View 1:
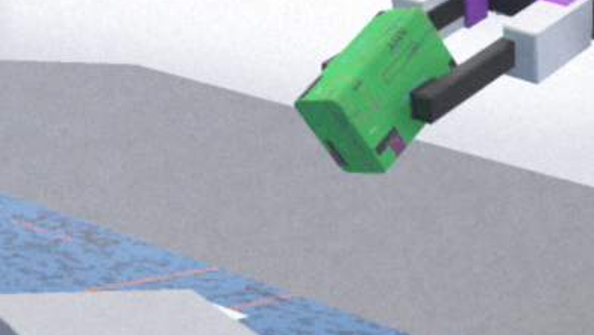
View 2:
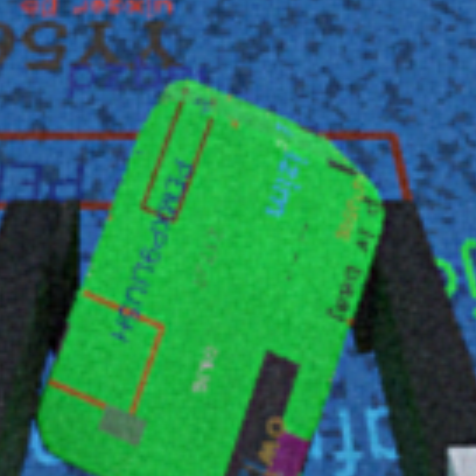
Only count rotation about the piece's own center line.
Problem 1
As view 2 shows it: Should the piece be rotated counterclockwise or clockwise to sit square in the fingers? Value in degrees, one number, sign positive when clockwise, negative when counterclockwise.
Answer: -21
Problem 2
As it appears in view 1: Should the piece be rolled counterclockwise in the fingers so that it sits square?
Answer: No
